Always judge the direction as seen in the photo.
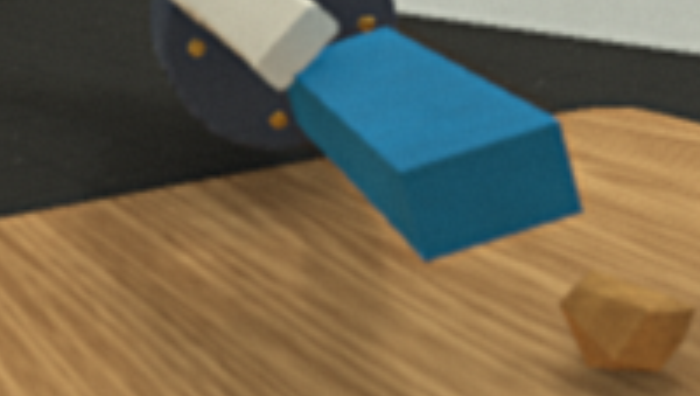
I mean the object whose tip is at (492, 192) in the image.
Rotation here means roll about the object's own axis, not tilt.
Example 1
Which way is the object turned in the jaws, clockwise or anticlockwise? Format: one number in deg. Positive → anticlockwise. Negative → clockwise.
-30.8
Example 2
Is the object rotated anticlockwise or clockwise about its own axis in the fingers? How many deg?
Clockwise, 30.8°
